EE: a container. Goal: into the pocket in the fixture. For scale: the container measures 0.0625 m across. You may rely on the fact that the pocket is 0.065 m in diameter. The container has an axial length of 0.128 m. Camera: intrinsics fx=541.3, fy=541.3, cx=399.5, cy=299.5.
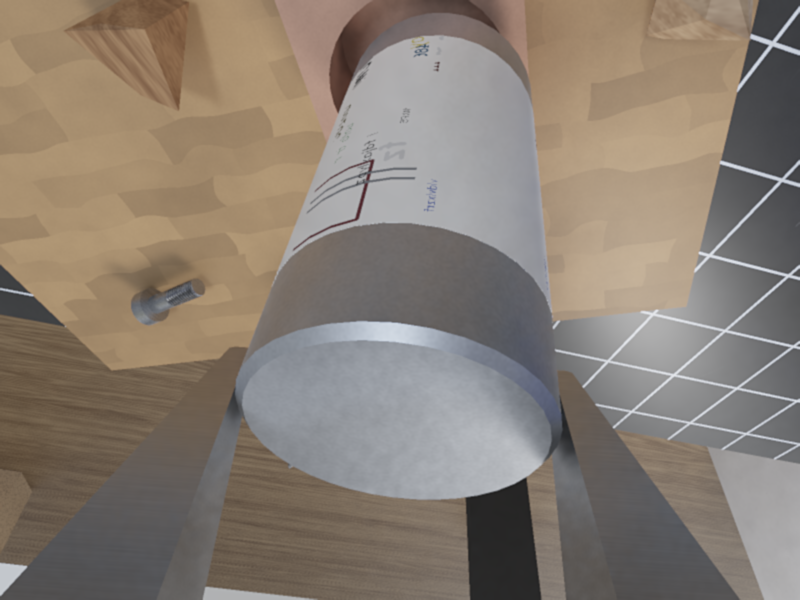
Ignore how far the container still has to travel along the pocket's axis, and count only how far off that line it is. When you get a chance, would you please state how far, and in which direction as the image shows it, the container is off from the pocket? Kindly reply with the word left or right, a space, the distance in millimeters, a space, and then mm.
right 7.3 mm
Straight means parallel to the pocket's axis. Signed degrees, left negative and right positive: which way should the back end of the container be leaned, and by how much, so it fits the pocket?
+4°
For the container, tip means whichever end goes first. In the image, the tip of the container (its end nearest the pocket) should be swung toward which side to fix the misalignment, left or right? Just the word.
left
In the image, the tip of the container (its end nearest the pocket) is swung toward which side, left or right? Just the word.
right
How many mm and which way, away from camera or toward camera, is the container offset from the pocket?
2.2 mm away from the camera.
